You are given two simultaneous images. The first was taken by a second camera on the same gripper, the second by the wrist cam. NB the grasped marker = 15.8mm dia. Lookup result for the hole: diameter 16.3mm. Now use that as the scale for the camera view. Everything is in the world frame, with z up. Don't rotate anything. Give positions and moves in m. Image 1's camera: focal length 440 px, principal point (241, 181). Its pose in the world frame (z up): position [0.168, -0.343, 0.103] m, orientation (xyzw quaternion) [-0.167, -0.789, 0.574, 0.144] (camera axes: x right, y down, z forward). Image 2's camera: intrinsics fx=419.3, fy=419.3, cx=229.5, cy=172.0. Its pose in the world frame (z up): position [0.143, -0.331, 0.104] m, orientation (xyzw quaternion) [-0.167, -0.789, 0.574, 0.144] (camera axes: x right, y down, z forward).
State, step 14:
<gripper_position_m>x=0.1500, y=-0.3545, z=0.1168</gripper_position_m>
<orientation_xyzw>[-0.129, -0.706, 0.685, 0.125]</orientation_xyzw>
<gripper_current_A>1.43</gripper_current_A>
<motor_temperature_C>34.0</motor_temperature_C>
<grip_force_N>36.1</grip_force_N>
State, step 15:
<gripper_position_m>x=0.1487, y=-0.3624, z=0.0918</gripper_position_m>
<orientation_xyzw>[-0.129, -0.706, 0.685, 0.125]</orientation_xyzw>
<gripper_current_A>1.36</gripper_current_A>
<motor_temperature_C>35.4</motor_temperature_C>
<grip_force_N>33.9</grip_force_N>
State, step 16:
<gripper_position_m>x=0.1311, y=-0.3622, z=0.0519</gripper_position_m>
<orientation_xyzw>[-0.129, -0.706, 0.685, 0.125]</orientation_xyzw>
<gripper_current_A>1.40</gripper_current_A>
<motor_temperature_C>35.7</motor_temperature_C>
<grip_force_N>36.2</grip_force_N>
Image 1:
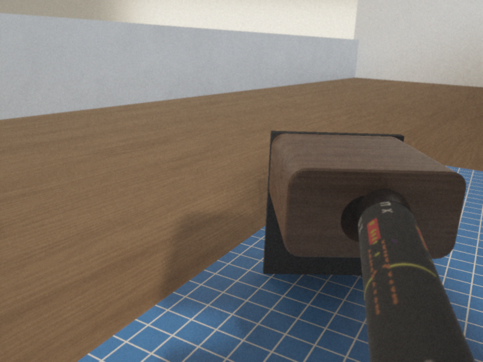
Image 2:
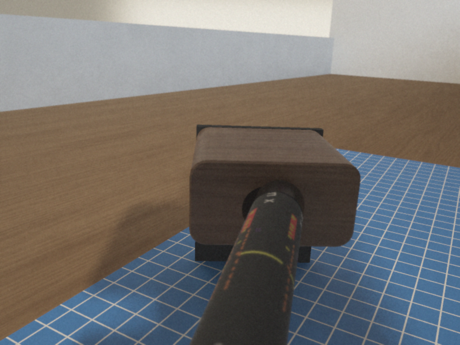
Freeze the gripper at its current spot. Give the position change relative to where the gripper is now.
x=0.0000, y=0.0000, z=0.0000
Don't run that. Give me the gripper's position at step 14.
x=0.1500, y=-0.3545, z=0.1168
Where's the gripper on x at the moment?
0.1311 m
